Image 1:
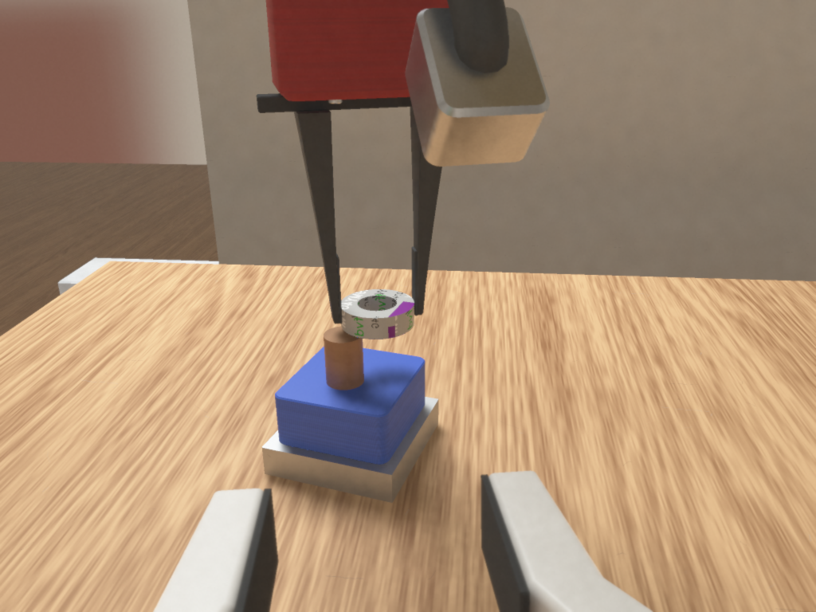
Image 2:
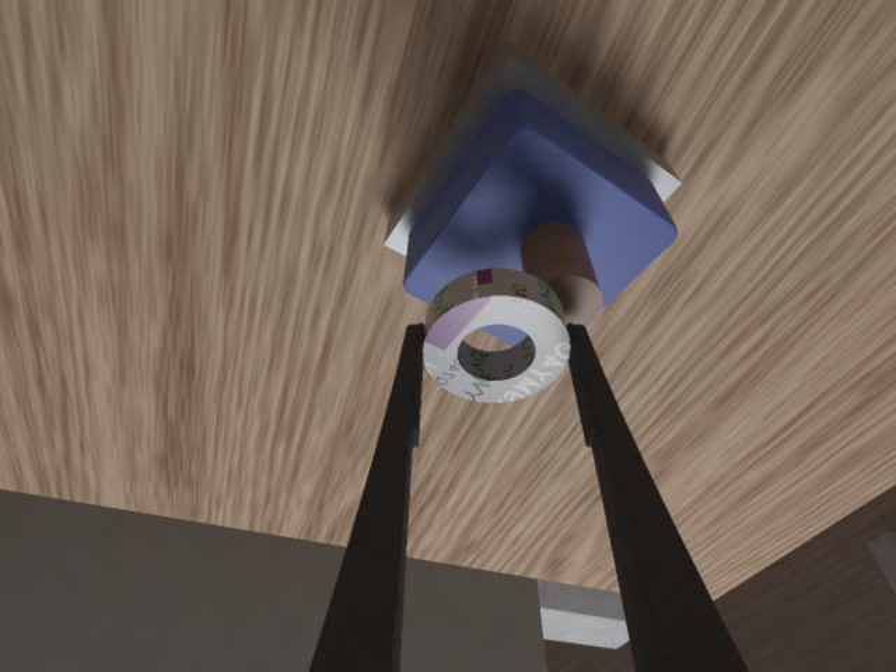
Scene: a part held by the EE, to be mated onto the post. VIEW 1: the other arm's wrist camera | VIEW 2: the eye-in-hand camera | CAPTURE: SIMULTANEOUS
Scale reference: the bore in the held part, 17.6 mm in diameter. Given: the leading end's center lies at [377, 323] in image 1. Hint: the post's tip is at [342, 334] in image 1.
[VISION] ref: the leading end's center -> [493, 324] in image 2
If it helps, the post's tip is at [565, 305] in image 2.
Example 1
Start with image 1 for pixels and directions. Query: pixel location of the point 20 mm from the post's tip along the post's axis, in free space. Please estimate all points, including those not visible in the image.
[340, 291]
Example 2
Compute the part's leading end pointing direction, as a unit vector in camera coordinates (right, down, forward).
[0.01, 0.92, 0.39]
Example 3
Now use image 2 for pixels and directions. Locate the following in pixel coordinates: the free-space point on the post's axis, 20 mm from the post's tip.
[579, 367]
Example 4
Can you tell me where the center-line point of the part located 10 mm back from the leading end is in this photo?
[496, 353]
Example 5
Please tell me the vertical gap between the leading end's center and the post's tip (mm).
1.0
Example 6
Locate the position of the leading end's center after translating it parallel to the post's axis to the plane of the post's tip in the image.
[493, 321]
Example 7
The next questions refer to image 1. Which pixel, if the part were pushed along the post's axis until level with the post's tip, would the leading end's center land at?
[377, 325]
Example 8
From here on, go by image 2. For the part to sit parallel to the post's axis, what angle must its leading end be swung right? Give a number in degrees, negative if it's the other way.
0
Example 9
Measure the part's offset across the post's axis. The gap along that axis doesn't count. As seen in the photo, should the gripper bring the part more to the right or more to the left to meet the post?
It should bring it more to the right.
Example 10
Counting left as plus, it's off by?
17.1 mm
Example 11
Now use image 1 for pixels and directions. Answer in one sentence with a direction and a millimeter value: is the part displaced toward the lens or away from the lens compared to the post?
It is displaced 7.3 mm away from the lens.
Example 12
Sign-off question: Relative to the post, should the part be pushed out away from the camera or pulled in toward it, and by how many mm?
In toward the camera, 7.3 mm
